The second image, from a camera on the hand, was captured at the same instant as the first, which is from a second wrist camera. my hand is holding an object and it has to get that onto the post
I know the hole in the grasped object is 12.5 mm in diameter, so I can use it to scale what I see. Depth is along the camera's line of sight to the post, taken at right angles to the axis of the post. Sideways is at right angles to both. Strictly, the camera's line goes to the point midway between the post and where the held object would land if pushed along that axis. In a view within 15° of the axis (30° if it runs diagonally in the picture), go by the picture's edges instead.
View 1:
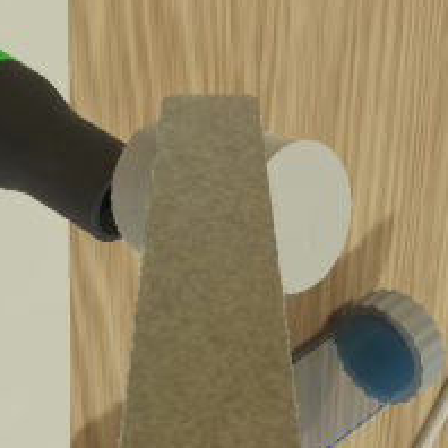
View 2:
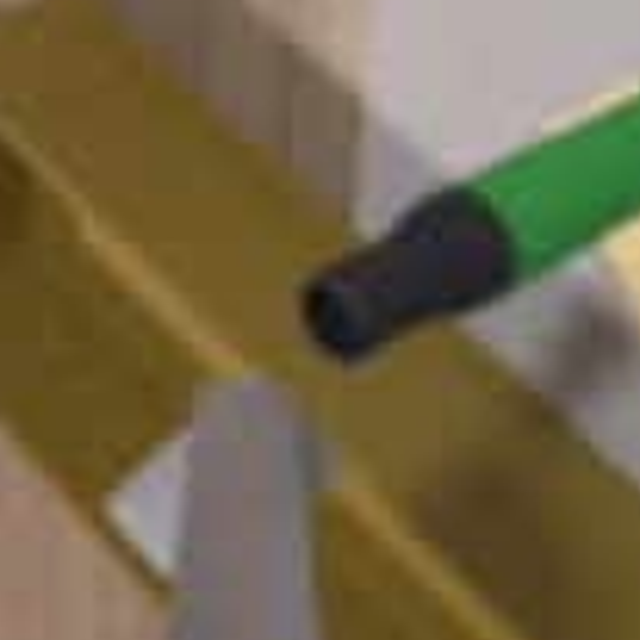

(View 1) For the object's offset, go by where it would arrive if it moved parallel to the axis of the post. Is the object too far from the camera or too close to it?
Too close to the camera, by 9 mm.

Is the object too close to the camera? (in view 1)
Yes.

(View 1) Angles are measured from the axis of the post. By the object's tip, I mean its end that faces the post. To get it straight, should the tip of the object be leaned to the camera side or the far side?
Lean it 16.8° to the camera side.

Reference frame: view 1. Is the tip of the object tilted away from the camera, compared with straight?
Yes

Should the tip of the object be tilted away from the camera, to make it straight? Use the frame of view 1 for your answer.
No

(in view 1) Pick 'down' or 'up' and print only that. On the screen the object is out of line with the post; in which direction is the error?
up

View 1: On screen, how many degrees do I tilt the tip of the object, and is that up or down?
12.1°, up

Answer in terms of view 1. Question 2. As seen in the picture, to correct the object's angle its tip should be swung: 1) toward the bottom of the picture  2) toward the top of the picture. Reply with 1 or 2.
2

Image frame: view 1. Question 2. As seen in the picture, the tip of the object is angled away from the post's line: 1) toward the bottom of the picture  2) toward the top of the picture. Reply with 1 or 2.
1
